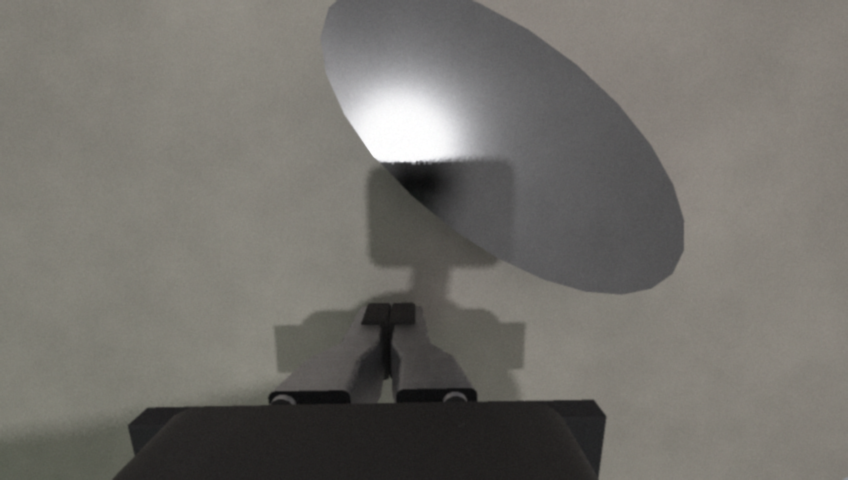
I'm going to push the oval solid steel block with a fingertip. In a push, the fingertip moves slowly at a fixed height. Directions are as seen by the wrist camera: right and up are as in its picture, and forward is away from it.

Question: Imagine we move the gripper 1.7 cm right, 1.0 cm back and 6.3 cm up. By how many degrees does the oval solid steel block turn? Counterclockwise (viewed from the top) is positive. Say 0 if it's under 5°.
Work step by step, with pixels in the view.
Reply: The push goes from (392, 329) to (440, 151).
In the view, it goes mostly up.
The center of mass is at (506, 152).
The push's line passes left of the center of mass.
Pushing up, left of the center of mass, turns it clockwise.
Answer: -25
